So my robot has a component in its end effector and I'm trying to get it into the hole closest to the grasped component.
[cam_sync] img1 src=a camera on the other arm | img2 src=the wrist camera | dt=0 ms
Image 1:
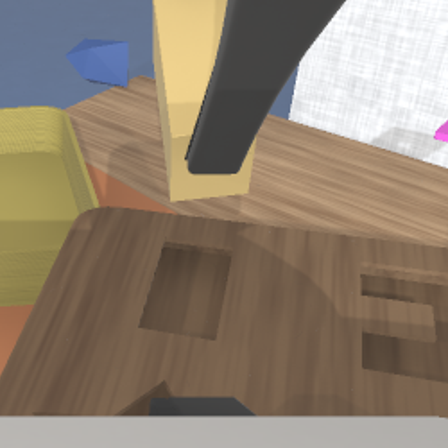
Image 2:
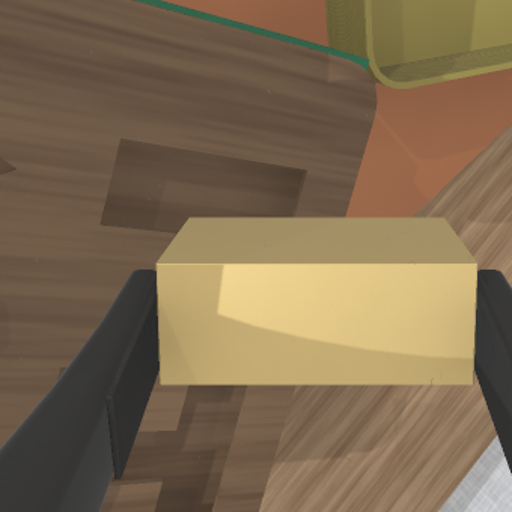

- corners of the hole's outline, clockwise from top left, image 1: (165,237), (233,246), (215,340), (137,327)

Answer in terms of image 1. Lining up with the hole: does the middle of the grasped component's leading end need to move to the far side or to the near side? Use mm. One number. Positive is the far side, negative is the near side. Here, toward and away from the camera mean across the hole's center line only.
-5

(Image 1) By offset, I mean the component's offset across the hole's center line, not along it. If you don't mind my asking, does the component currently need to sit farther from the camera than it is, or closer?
closer
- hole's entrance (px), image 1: (188,284)
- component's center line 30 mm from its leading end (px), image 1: (201,59)
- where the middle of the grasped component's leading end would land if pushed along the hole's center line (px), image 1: (178,275)
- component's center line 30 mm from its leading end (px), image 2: (316,319)
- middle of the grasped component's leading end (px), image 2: (316,266)
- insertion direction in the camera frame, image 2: [-0.45, -0.25, 0.86]
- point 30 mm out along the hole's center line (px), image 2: (246,233)

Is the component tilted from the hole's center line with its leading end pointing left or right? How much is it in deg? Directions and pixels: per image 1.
right, 2 deg

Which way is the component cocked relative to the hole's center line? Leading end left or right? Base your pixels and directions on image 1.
right
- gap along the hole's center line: 59 mm

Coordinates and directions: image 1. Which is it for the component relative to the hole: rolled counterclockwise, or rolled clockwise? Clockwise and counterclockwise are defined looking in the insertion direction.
counterclockwise

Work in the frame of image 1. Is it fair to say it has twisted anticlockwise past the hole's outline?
Yes
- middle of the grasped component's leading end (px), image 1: (197,124)

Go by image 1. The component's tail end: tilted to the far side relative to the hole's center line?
no

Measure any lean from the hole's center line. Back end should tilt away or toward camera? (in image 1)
away
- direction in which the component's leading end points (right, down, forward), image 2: [0.00, -0.14, 0.99]
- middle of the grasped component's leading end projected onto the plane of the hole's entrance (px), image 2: (228,185)
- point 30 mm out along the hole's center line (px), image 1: (198,211)

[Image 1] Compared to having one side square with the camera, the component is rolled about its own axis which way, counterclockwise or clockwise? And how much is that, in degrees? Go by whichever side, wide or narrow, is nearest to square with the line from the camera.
counterclockwise, 9 deg
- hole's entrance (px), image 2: (210,195)
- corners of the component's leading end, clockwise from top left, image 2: (189,217), (443,217), (441,314), (192,314)
